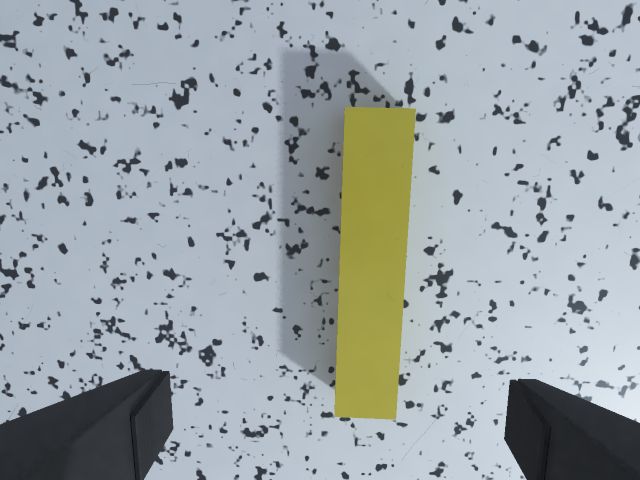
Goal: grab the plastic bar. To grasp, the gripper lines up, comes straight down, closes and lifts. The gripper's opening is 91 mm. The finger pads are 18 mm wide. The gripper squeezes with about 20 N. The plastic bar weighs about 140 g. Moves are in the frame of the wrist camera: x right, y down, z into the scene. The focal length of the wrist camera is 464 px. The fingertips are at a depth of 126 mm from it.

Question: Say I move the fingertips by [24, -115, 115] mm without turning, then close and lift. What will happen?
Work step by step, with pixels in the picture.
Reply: Open fingertips: [288, 104] and [464, 104]
Their height above the table: 6 mm
Way in: clear.
The fingers overlap it by 22 mm from their tips.
Width at the pads: 33 mm
Once gripped, the pads press on it head-on.
Weight: about 140 g
Center of mass: [370, 266], 81 mm horizontally from the middle of where it's gripped
The pads can hold that.
Answer: It's held firmly, and lifts cleanly.
